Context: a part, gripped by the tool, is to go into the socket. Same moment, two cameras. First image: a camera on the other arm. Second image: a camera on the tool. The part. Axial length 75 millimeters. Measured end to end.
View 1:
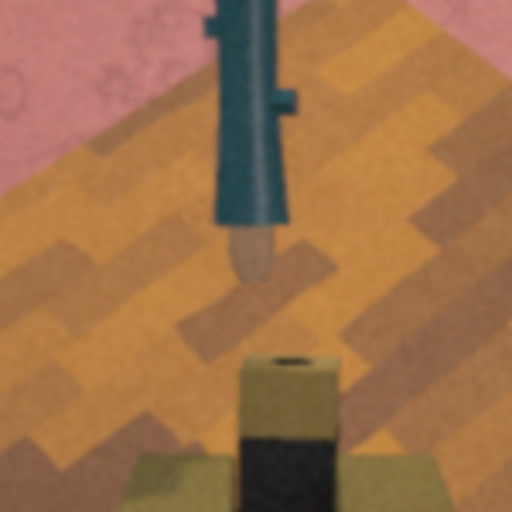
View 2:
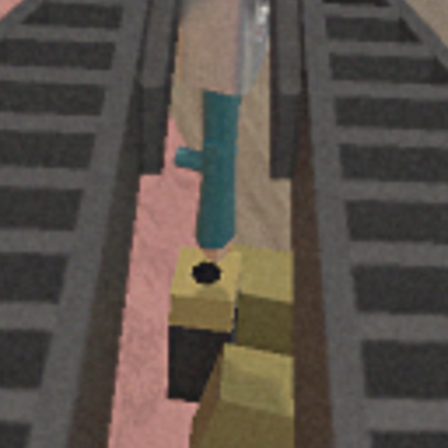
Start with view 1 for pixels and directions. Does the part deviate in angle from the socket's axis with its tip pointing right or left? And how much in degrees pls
Right, 2 degrees
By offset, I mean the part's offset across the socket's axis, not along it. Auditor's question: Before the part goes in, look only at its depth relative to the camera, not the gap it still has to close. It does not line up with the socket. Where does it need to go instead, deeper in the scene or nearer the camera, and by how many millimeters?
Deeper in the scene, 1 mm
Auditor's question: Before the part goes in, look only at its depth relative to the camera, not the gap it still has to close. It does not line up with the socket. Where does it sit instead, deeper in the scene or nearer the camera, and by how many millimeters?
Nearer the camera, 1 mm
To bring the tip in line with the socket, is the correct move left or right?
Right
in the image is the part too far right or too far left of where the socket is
too far left
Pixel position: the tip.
(252, 282)
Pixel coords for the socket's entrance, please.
(291, 361)
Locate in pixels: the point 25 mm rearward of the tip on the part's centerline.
(246, 15)
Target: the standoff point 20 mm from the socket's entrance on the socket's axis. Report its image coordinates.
(295, 153)
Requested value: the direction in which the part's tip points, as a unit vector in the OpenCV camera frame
[0.02, 1.00, 0.10]
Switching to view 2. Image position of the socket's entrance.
(206, 273)
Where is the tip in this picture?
(214, 256)
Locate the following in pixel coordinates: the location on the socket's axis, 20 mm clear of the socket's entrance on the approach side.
(211, 171)
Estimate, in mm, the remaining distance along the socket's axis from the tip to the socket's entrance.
8 mm
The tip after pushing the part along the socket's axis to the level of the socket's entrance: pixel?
(212, 294)
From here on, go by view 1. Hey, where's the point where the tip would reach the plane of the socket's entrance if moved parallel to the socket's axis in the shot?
(251, 363)
